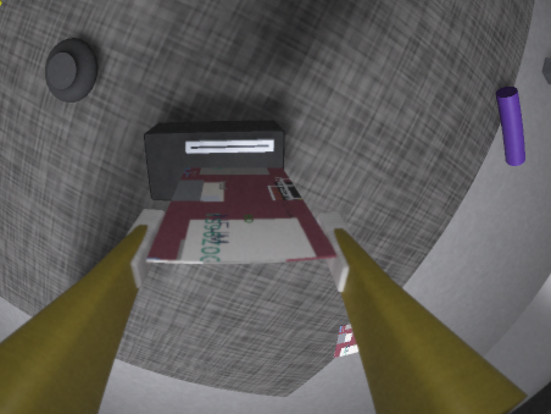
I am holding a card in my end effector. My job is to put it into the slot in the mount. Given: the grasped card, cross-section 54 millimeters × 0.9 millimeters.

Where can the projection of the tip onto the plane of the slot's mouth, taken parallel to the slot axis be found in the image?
[233, 148]

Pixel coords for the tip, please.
[234, 168]

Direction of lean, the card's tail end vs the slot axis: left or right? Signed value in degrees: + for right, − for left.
1

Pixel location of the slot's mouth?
[229, 146]

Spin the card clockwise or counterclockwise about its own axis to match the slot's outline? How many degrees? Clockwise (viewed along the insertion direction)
1° counterclockwise

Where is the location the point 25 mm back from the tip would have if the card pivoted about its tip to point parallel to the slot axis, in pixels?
[235, 186]

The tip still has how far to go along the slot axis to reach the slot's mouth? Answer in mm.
Can't tell exactly when looking along the axis: about 38 to 58 mm. A look from the side would settle it.

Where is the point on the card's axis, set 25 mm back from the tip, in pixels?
[235, 184]

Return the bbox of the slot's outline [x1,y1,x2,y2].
[191, 144, 268, 148]

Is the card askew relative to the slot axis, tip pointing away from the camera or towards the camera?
away

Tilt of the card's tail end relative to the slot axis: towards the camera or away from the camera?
towards
